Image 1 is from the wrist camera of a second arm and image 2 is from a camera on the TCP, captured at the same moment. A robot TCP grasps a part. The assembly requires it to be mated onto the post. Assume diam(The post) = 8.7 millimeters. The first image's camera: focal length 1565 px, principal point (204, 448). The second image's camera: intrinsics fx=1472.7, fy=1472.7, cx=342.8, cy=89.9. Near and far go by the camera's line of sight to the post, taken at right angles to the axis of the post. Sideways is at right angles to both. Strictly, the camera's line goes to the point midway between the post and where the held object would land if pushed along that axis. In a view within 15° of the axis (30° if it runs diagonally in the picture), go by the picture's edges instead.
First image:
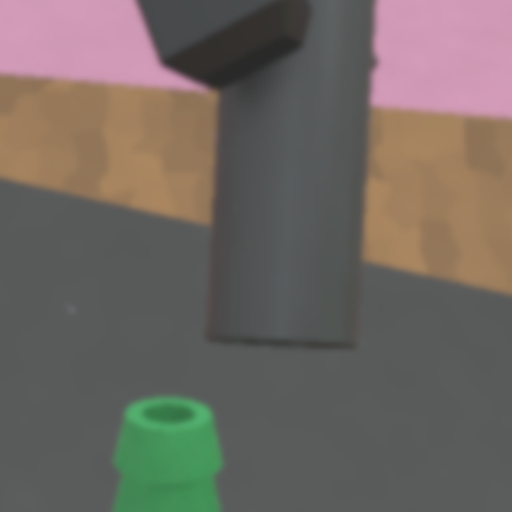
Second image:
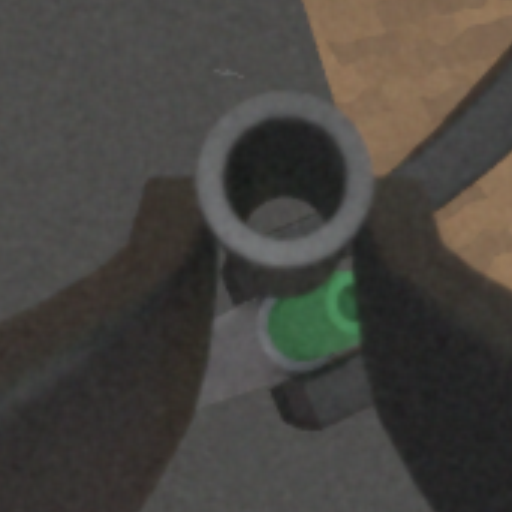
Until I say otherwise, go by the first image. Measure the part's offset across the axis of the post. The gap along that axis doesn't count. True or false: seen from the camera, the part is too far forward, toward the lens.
False

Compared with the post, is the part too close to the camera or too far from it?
Too far

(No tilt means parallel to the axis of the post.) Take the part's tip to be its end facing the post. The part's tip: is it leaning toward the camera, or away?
toward

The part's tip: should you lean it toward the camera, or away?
away

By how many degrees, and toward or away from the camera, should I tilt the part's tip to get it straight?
20 degrees, away from the camera.

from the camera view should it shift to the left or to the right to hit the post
to the left

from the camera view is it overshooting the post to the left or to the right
to the right

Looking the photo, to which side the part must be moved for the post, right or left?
Left
